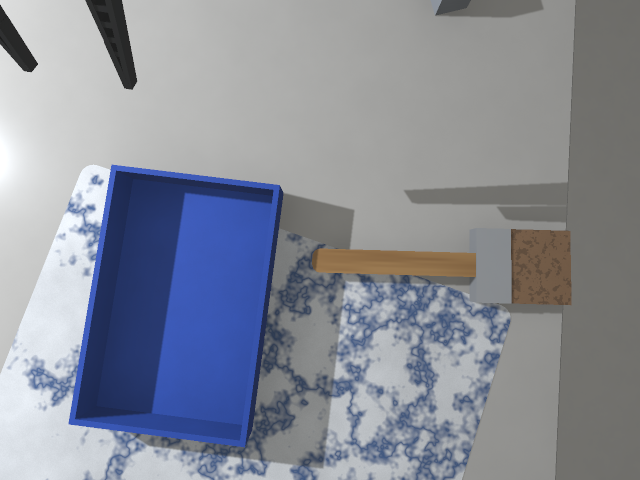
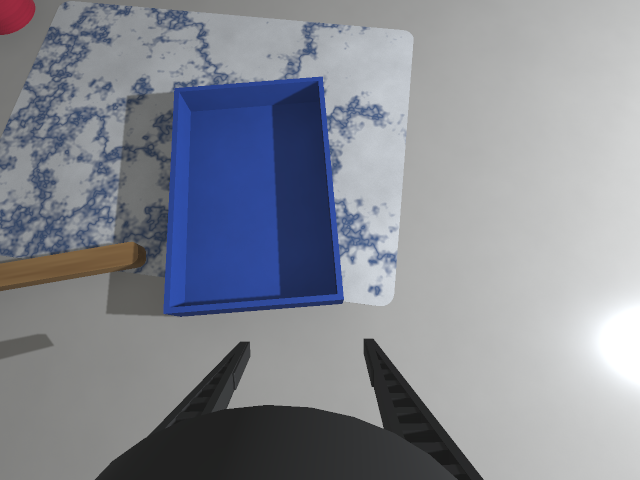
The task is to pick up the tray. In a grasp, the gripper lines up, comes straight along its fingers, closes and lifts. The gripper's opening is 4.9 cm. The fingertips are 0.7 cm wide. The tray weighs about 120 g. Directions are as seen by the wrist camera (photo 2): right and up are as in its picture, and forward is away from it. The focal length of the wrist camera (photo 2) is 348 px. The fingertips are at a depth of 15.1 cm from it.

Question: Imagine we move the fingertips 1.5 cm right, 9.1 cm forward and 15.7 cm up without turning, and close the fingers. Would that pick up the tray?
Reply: No
